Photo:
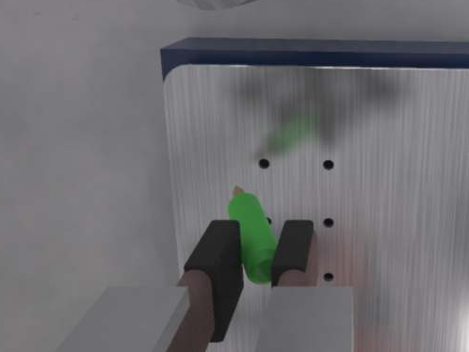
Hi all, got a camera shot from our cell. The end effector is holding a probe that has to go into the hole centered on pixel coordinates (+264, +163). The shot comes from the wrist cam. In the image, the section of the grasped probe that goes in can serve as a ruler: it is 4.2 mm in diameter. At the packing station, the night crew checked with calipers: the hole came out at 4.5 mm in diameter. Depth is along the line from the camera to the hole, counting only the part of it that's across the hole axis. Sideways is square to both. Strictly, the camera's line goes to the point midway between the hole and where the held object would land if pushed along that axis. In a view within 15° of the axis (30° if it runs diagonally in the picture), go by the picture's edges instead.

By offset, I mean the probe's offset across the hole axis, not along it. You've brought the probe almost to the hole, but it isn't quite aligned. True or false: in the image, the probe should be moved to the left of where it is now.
False
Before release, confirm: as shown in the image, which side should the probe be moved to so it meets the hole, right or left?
Right
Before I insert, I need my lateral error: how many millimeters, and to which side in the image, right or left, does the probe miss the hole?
6 mm, left
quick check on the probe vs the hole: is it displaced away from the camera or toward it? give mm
away from the camera, 7 mm
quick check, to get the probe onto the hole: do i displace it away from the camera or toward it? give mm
toward the camera, 7 mm
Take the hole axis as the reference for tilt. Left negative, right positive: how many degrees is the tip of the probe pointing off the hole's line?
-19.4°
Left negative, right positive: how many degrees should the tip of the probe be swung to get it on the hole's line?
19.4°
